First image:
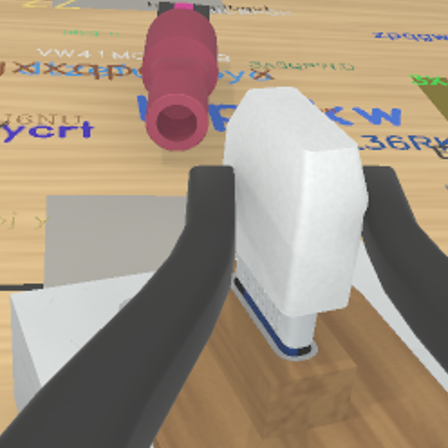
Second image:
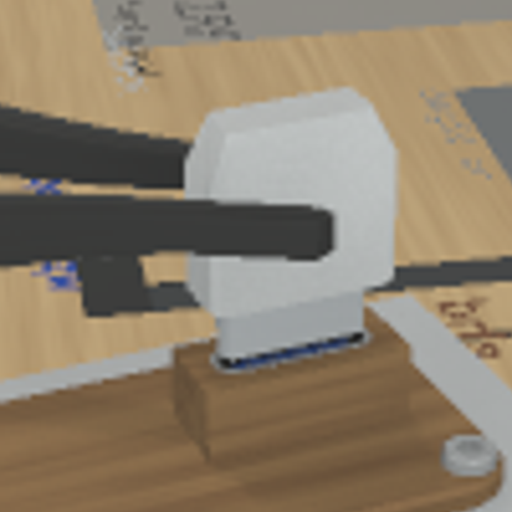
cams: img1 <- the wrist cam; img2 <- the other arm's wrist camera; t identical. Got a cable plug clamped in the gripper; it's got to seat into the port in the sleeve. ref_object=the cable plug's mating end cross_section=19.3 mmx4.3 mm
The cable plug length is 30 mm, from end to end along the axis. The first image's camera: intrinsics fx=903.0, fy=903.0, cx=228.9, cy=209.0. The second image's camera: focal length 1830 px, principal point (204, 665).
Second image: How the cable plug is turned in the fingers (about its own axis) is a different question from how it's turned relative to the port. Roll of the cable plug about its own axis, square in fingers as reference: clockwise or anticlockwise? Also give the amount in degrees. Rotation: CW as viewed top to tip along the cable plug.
22 deg anticlockwise
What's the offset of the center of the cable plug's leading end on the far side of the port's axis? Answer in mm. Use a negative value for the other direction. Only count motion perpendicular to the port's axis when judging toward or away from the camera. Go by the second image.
0
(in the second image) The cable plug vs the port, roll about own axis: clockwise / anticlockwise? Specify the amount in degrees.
0 deg
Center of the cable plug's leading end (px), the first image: (271, 306)
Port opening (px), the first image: (270, 313)
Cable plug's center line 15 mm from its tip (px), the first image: (285, 216)
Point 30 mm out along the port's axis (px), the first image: (298, 122)
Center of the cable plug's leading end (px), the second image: (290, 339)
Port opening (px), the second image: (291, 348)
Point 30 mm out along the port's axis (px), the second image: (291, 117)
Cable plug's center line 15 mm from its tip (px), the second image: (290, 228)
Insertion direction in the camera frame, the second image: [0.03, 0.78, 0.62]
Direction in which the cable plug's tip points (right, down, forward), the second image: [0.03, 0.78, 0.62]
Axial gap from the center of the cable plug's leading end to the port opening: 1 mm
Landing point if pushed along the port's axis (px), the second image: (290, 348)
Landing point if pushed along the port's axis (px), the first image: (270, 313)
